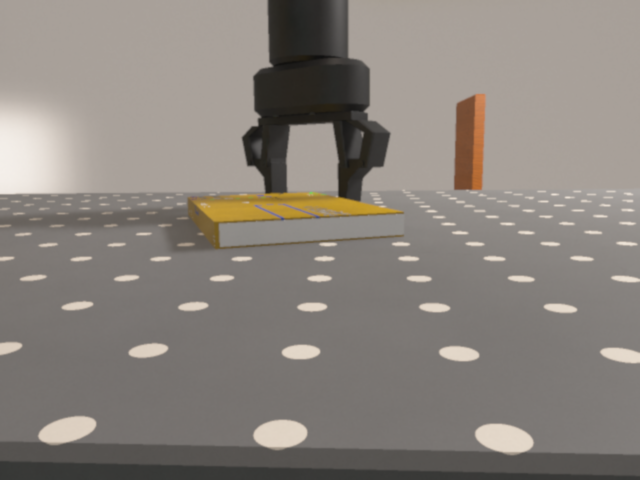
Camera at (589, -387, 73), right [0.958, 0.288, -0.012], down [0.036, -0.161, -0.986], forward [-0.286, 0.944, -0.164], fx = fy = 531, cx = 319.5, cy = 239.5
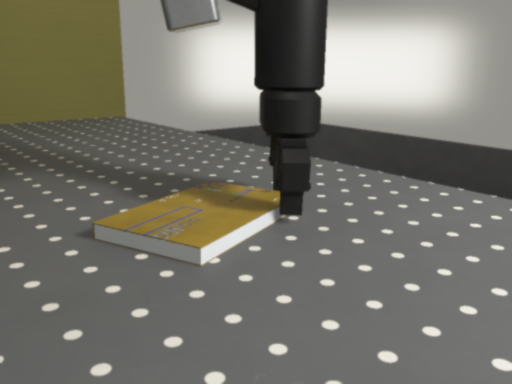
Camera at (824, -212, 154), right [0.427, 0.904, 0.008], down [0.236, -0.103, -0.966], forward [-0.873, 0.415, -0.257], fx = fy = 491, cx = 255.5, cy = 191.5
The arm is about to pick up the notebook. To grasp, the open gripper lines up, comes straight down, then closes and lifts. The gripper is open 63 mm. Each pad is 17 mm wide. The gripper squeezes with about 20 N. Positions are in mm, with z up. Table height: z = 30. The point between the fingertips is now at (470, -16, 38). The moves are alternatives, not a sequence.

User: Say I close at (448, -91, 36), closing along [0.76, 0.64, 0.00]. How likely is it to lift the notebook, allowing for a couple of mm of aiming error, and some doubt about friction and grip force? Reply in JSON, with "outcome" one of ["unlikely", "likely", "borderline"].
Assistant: {"outcome": "unlikely"}

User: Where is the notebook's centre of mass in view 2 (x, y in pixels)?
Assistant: (206, 214)

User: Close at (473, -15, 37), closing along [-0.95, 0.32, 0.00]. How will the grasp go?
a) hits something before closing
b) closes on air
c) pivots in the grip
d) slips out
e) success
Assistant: d
